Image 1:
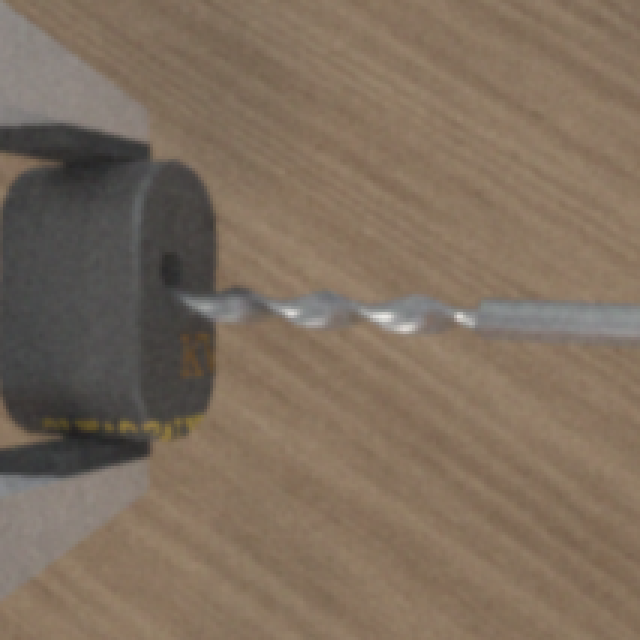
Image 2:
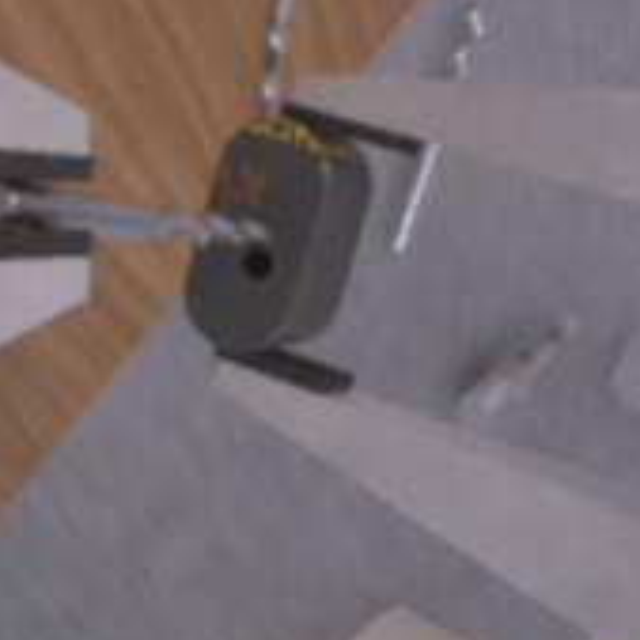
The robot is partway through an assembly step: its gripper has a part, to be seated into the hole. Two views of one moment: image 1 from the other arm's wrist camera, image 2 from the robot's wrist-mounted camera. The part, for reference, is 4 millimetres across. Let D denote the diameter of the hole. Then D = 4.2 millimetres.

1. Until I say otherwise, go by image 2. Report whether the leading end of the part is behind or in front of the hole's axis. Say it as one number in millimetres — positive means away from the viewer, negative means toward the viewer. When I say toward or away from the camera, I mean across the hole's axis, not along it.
-1.0
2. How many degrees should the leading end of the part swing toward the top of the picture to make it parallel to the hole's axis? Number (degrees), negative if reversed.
2.1
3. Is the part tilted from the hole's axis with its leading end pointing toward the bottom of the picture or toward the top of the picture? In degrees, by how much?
Down, 2.1 degrees
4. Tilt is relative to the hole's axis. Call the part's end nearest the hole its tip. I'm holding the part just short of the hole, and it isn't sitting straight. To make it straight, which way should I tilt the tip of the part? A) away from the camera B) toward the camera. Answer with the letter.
B
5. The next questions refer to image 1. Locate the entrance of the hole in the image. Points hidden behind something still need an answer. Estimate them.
[172, 271]
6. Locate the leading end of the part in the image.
[177, 302]
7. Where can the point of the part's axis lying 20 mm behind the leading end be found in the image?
[349, 311]
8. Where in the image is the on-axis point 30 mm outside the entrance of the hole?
[438, 268]
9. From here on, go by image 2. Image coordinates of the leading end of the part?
[263, 237]
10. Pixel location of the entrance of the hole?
[257, 263]
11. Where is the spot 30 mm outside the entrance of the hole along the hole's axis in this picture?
[144, 264]
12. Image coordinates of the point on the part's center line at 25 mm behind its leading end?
[178, 226]
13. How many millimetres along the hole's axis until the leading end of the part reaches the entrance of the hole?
0.7 mm
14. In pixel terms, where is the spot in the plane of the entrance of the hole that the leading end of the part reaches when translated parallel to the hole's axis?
[265, 237]
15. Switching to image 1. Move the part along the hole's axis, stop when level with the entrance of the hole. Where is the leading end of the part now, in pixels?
[171, 302]
